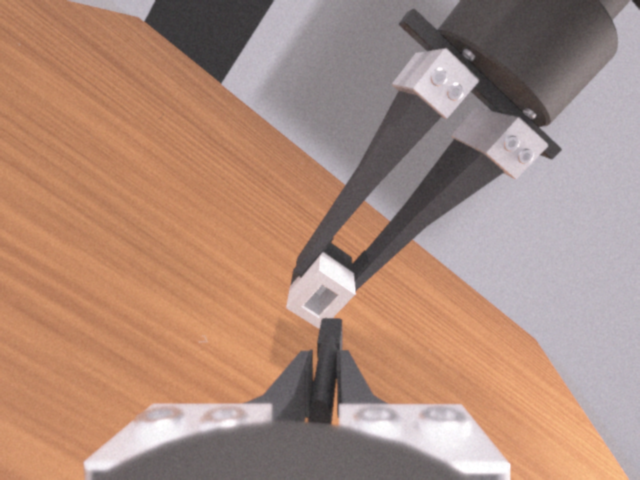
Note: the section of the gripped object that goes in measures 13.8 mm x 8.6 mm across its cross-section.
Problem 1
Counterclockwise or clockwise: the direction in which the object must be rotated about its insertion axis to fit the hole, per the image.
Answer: clockwise
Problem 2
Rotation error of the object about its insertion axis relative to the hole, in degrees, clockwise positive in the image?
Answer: -38.8
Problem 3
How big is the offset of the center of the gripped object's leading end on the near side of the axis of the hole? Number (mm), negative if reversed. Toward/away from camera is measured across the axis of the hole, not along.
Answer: -5
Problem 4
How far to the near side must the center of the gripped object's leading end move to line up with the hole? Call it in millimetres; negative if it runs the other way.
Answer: 5
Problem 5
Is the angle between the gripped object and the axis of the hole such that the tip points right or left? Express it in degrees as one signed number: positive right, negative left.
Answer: 4.7
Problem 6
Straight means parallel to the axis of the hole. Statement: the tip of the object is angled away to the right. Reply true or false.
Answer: true
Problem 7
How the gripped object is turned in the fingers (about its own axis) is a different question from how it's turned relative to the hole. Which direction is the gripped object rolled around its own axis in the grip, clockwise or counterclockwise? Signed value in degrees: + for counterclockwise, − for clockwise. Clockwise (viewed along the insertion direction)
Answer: -0.2
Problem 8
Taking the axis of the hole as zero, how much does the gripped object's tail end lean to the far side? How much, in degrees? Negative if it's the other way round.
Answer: -4.0
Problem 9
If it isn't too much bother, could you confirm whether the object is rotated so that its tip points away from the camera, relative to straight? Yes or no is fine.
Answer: Yes
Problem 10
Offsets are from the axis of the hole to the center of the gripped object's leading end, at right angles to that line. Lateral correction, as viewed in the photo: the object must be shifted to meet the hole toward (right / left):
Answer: Left
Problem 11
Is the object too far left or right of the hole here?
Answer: right
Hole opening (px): (320, 301)
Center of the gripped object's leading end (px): (332, 328)
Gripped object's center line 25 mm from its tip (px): (327, 366)
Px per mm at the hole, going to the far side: 1.9
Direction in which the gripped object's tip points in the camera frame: [0.10, -0.38, 0.92]
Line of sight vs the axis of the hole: 34.3 degrees
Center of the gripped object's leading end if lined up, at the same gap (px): (319, 319)
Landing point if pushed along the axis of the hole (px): (332, 309)
